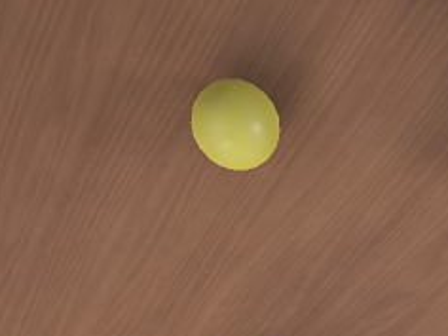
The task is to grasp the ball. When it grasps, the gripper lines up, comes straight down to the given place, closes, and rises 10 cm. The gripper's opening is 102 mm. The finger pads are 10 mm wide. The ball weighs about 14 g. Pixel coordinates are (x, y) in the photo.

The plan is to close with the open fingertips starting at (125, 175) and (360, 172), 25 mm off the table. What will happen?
A finger catches its edge, and pushes it aside.
